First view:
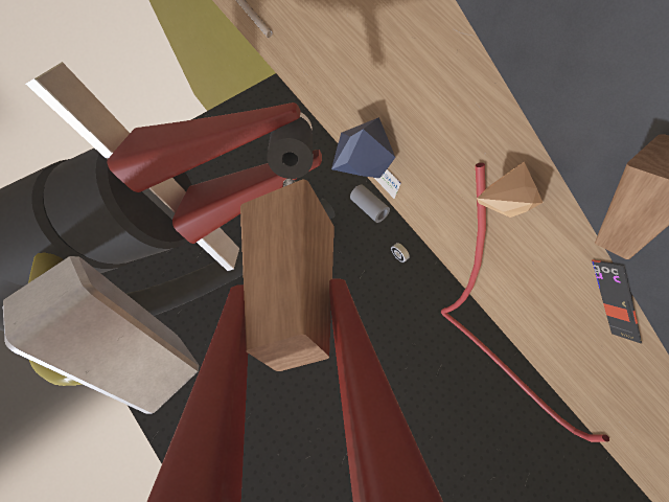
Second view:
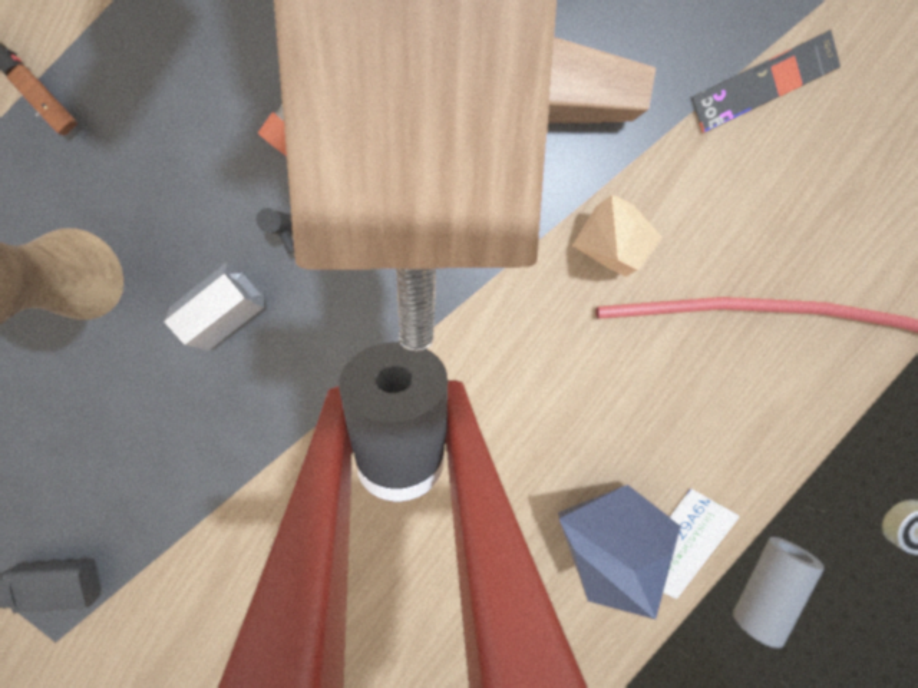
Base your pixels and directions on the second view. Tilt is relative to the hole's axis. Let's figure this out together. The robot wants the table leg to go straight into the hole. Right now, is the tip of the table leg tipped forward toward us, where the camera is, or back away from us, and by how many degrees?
Forward toward us, 2 degrees.
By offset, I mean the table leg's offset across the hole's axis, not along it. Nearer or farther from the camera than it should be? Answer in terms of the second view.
nearer
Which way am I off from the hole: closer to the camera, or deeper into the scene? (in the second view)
Closer to the camera.
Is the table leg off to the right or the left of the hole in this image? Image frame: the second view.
The right
